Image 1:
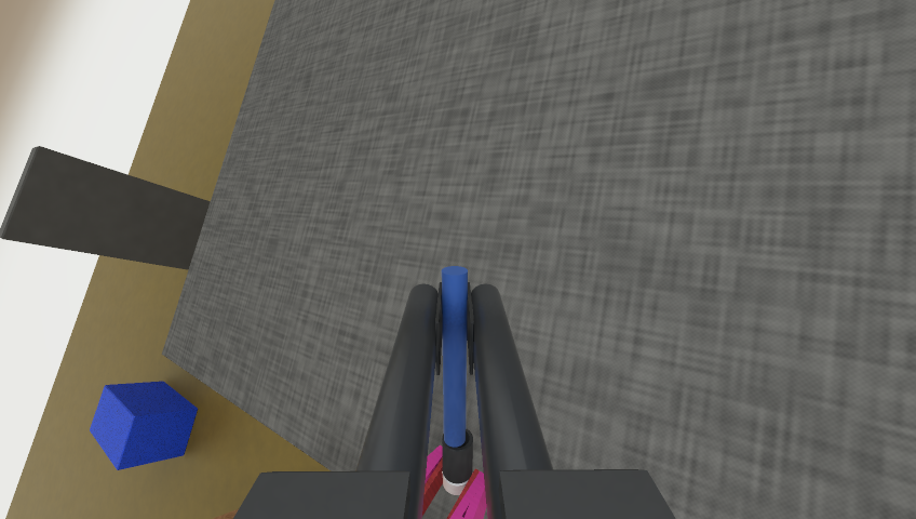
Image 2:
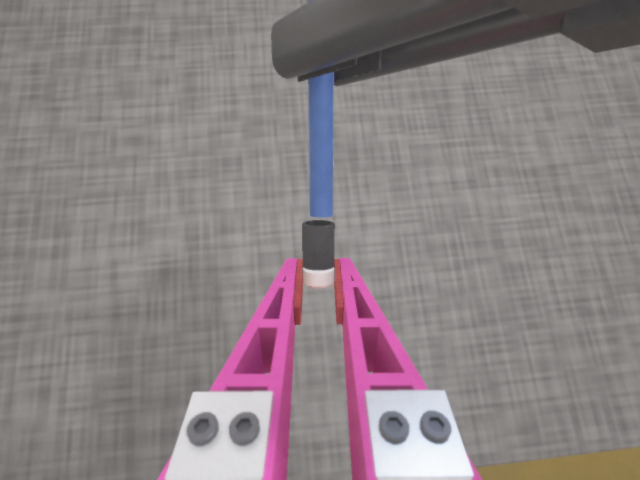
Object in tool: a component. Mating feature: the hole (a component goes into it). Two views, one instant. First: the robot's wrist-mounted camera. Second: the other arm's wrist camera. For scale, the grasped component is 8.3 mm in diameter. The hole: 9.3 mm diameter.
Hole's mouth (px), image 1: (457, 437)
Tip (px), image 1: (454, 437)
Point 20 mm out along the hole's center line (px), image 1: (457, 395)
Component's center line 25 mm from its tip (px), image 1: (454, 382)
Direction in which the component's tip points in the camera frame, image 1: [0.00, 0.95, 0.32]
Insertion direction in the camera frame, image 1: [0.00, 0.95, 0.32]
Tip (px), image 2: (321, 215)
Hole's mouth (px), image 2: (318, 222)
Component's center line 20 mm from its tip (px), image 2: (321, 158)
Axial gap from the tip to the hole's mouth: 3 mm
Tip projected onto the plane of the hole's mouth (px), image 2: (321, 224)
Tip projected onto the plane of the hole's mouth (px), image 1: (454, 444)
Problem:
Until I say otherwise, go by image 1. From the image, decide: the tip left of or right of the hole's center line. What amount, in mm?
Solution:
1 mm left
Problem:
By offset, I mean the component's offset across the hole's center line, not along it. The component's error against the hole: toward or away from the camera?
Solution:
Toward
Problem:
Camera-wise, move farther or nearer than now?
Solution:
Farther
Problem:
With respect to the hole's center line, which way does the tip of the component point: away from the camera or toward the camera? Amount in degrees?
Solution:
0 degrees
